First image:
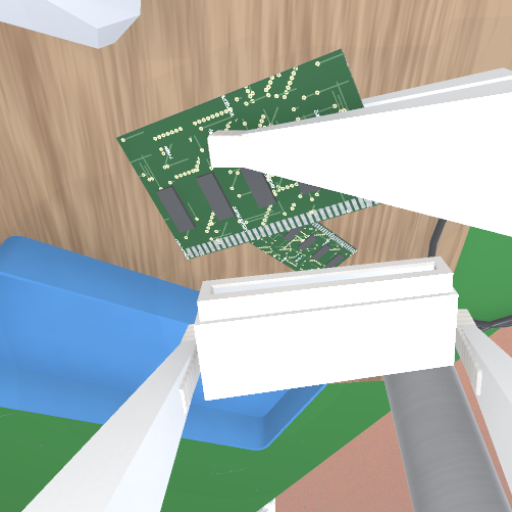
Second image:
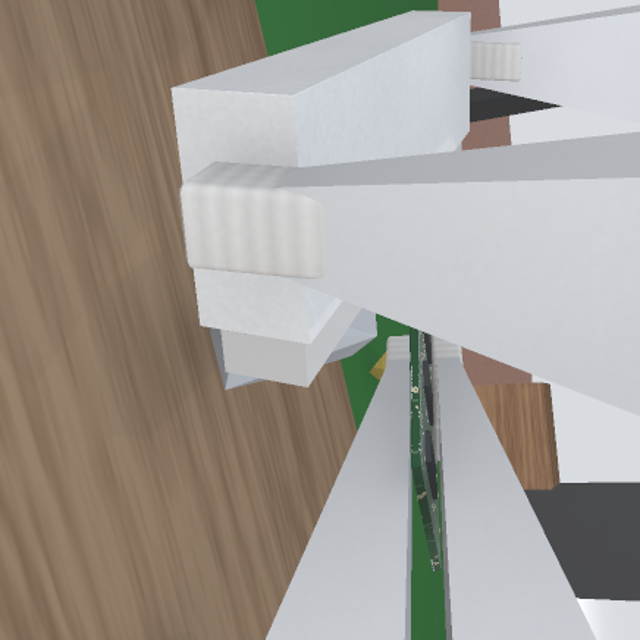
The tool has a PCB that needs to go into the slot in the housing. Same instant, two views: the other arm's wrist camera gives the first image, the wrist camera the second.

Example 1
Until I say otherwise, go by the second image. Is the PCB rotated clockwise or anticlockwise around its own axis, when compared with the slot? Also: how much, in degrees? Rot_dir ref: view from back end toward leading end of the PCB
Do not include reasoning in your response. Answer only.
17 degrees clockwise

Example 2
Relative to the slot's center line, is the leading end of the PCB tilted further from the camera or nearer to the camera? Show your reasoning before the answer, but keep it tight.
Leading end at (413, 287)
30 mm back along its center line: (425, 370)
If it were straight, that would be at (415, 408)
The difference has a component of 30.9 px further from the camera
At about 3.12 px/mm, that's 30.9 / 3.12 = 9.9 mm
Its back end leans asin(9.9 / 30) = 19° that way, so its leading end points nearer to the camera
Final answer: Nearer

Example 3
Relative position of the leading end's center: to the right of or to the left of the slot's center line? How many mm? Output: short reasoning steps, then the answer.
Leading end at (413, 287), slot at (383, 230)
Gap along the axis ≈ 18.3 mm
Pushed straight in, it lands at (411, 204)
Its miss has a component of 29.2 px to the right
Scale that way ≈ 5.33 px/mm
Offset = 29.2 / 5.33 = 5.5 mm
Final answer: 5.5 mm right

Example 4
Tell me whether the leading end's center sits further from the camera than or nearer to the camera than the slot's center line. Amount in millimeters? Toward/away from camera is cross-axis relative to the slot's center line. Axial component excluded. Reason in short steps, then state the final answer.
The second image: leading end at (413, 287), slot at (383, 230)
The first image: leading end at (286, 230), slot at (328, 277)
Let g be the gap along the axis, d the offset away from the second image's camera, and s the offset to the right in the second image
s ≈ 5.5 mm
In the second image it looks 11.6 mm out along the axis: 0.9 g - 0.44 d + 0.01 s = 11.6
In the first image it looks -12.0 mm across the axis (right is positive): -0.97 d - 0.23 s = -12.0
Solving: g = 18.2 mm, d = 11.1 mm
Final answer: 11.1 mm further
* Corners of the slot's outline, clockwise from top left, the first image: (213, 286), (434, 262), (437, 268), (211, 292)
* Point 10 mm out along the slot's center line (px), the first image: (327, 248)
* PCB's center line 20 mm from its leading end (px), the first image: (257, 172)
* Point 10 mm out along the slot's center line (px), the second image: (384, 280)
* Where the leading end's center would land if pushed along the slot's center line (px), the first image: (290, 283)
